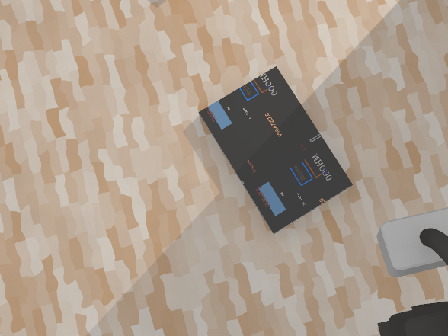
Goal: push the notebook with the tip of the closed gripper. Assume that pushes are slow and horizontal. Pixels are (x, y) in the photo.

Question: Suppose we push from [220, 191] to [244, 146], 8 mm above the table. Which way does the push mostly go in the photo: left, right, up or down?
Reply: up

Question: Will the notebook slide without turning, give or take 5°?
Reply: No
